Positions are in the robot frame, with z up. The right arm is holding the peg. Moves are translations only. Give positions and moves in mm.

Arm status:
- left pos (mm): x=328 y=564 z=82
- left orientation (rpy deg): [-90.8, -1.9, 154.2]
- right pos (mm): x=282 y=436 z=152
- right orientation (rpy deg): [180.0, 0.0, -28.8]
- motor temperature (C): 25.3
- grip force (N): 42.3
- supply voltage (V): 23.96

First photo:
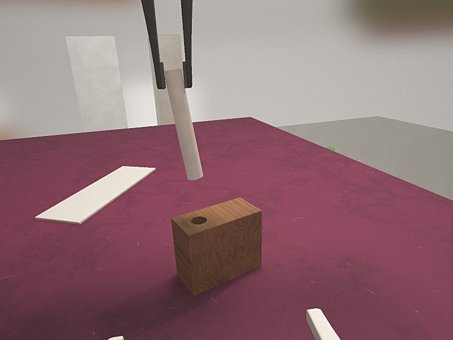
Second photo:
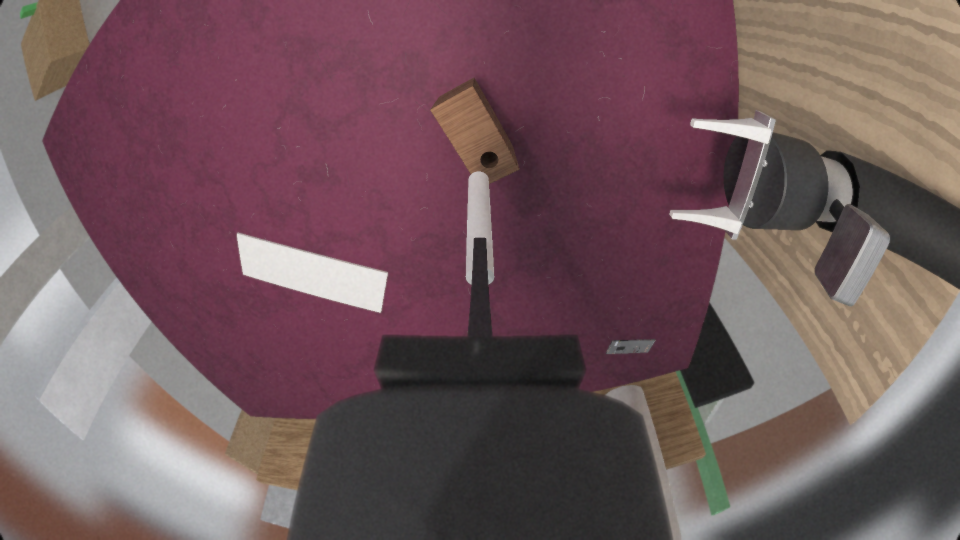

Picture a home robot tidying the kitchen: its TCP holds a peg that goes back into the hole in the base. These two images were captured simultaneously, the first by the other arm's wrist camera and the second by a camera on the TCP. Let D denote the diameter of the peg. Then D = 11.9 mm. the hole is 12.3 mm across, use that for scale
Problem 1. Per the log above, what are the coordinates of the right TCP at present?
x=282 y=436 z=152

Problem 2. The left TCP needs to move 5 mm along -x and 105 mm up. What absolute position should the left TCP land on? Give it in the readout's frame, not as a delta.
x=323 y=564 z=187
